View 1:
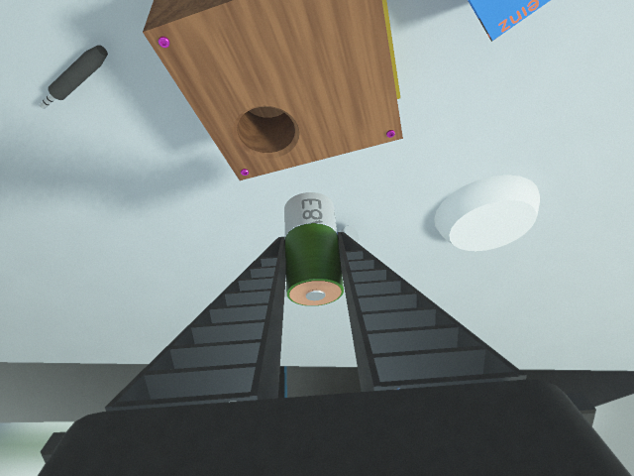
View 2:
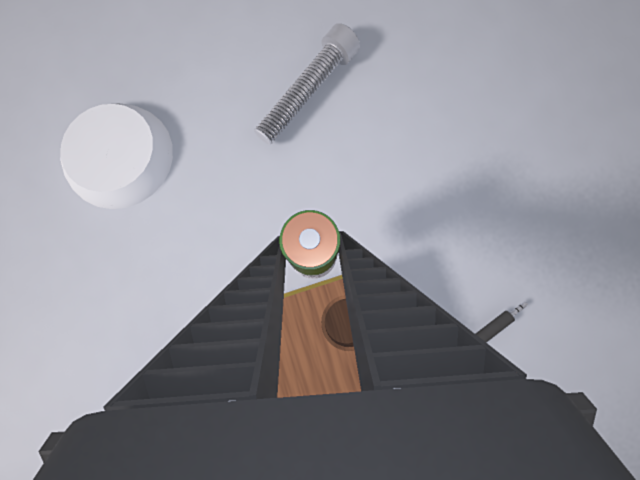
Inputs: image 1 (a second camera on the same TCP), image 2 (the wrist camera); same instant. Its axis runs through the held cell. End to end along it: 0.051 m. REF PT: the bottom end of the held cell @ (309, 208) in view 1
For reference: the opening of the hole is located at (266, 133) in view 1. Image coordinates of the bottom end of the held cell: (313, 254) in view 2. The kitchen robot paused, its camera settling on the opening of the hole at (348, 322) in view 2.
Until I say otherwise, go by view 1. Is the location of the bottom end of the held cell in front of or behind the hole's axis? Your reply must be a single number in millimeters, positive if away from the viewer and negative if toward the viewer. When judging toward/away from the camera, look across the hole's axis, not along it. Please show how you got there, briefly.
Tip at (309, 208), hole at (266, 133)
Gap along the axis ≈ 15.7 mm
Pushed straight in, it lands at (307, 186)
Its miss has a component of 52.9 px away from the viewer
Scale that way ≈ 1.45 px/mm
Offset = 52.9 / 1.45 = 36.5 mm
Final answer: 36.5
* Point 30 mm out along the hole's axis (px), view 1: (265, 180)
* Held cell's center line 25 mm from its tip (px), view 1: (312, 248)
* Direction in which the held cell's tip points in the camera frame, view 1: [-0.07, -0.81, 0.58]
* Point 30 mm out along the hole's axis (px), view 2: (352, 324)
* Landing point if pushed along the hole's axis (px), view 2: (313, 258)
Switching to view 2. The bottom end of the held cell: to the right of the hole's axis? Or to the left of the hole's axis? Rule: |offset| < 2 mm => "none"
Left
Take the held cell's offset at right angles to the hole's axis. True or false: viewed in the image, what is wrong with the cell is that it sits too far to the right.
False
